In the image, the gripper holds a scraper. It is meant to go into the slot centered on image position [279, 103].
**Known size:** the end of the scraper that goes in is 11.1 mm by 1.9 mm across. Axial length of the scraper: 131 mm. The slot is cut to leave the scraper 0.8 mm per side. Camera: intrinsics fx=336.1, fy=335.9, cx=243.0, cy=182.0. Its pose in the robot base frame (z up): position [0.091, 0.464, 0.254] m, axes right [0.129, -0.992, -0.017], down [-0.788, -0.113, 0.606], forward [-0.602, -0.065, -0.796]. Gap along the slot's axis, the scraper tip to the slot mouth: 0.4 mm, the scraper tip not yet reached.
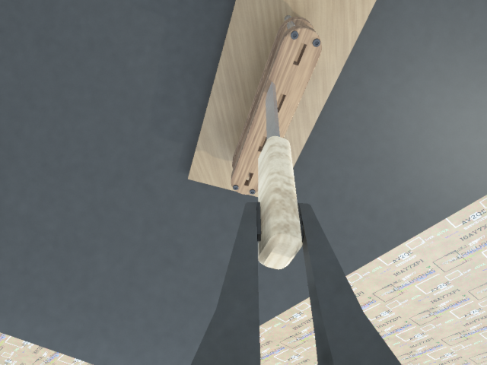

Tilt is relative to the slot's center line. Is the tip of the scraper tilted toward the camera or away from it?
toward
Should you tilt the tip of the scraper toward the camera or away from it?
away
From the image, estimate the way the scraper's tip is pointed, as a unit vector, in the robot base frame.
[0.05, -0.01, -1.00]
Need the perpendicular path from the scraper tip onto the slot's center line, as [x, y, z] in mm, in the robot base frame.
[-9.7, -8.1, 0.0]
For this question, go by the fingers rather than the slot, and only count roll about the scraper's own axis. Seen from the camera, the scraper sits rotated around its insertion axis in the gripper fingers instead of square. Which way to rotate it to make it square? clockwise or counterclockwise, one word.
counterclockwise
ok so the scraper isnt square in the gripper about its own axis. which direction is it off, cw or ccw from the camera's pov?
cw
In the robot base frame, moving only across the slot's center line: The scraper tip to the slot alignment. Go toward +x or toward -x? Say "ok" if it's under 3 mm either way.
-x
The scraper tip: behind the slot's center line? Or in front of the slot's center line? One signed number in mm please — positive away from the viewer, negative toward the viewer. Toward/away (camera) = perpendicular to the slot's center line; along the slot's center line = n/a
-11.7
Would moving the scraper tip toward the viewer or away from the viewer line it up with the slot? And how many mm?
away, 11.7 mm
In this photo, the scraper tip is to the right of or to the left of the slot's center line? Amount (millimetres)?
left, 4.6 mm
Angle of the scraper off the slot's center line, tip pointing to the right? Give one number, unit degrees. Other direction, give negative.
2
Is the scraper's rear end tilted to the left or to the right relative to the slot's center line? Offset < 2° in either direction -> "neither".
neither
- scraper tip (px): (270, 87)
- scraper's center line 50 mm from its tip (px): (272, 129)
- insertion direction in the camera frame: [0.02, -0.61, 0.80]
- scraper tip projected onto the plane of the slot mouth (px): (270, 87)
